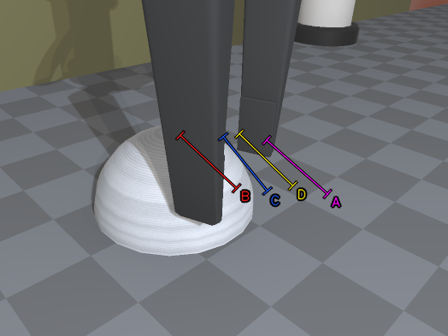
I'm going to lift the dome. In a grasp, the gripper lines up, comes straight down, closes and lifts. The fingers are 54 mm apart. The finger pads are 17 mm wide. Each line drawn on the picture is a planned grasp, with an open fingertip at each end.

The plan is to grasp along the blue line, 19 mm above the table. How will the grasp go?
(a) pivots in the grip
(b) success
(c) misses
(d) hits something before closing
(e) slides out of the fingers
e
